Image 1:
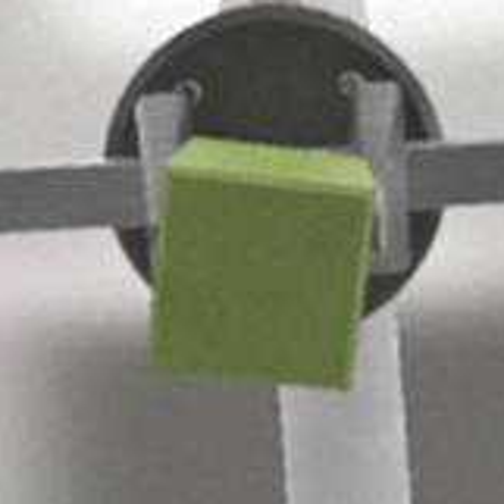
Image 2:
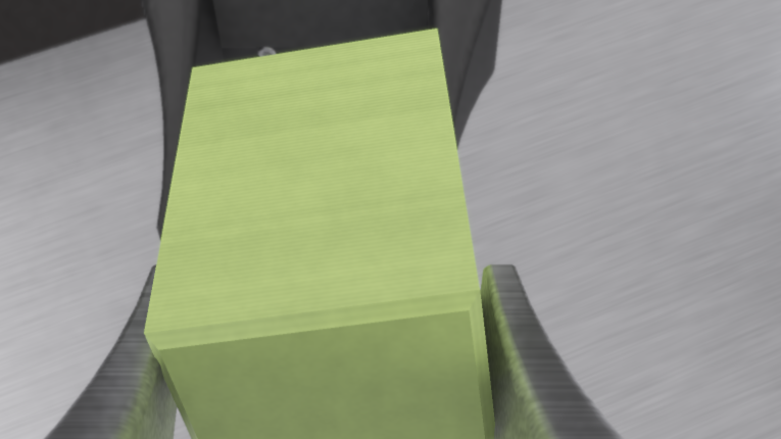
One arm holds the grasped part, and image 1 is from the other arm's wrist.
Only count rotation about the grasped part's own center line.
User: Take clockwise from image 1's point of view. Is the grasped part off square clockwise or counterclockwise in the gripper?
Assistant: clockwise
